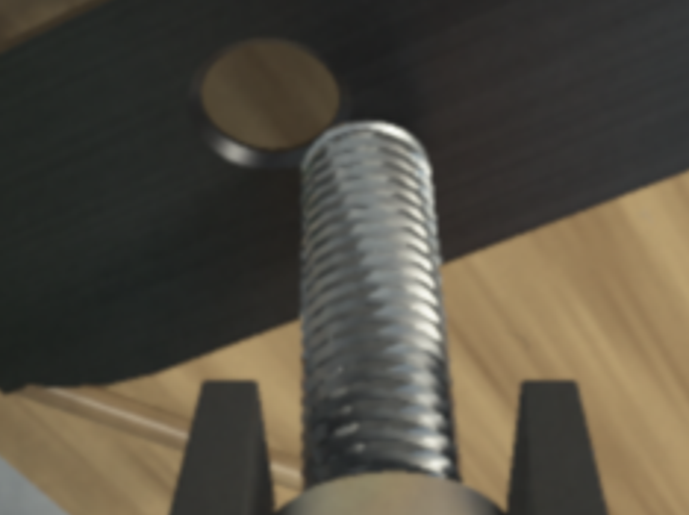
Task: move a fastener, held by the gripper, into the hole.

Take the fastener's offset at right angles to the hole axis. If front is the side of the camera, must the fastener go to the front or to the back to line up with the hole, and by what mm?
To the front, 5.9 mm.

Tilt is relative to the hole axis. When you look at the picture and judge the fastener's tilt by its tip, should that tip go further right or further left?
The tip should go further right.

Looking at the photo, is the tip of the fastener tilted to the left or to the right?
To the left.

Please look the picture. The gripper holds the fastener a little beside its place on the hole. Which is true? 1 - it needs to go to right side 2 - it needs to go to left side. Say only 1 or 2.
2

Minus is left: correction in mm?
-8.8 mm
